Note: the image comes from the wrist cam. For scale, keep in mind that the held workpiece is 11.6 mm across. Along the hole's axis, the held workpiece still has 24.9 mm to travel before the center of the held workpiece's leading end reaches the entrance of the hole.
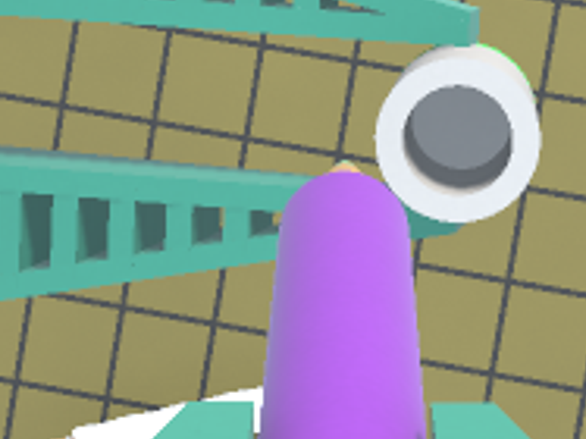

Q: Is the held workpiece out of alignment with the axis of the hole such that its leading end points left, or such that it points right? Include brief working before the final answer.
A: Leading end at [344, 165]
50 mm back along its center line: [343, 339]
If it were straight, that would be at [298, 242]
The difference has a component of 43.8 px right
At about 12.94 px/mm, that's 43.8 / 12.94 = 3.4 mm
Its rear end leans asin(3.4 / 50) = 4° that way, so its leading end points left
So: left
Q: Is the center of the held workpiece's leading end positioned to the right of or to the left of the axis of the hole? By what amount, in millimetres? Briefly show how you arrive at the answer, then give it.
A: Leading end at [344, 165], hole at [457, 140]
Gap along the axis ≈ 24.9 mm
Pushed straight in, it lands at [360, 138]
Its miss has a component of 96.7 px left
Scale that way ≈ 9.05 px/mm
Offset = 96.7 / 9.05 = 10.7 mm
So: left, 10.7 mm
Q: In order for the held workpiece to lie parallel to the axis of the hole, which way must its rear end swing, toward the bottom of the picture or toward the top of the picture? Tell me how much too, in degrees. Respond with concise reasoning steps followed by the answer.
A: Leading end at [344, 165]
50 mm back along its center line: [343, 339]
If it were straight, that would be at [298, 242]
The difference has a component of 97.7 px toward the bottom of the picture
At about 12.78 px/mm, that's 97.7 / 12.78 = 7.6 mm
Its rear end leans asin(7.6 / 50) = 9° that way, so its leading end points toward the top of the picture
So: up, 9 deg
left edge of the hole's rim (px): [402, 140]
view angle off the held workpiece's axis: 16 deg
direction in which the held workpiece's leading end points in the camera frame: [-0.02, -0.31, 0.95]
